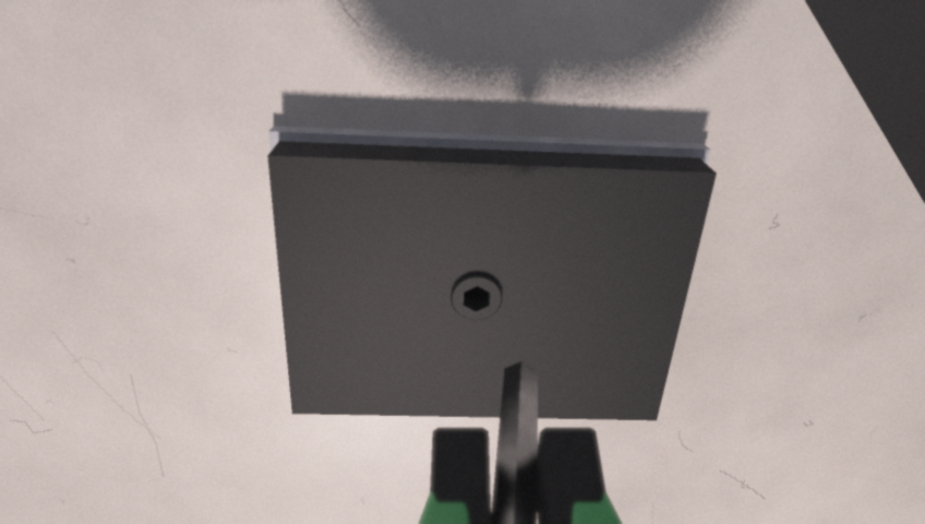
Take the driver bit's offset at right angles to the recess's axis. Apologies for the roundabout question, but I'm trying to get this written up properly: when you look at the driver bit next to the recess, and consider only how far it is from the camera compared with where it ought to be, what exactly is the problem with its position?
It's too close to the camera
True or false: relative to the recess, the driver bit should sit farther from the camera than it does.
True
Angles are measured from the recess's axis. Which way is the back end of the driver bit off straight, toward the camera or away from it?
Toward the camera, by 2.8°.
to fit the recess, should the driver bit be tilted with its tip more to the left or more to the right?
left
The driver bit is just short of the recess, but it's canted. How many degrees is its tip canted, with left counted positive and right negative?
-7.6°
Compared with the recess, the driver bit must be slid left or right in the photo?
Left
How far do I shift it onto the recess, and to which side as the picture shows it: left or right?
6.9 mm to the left
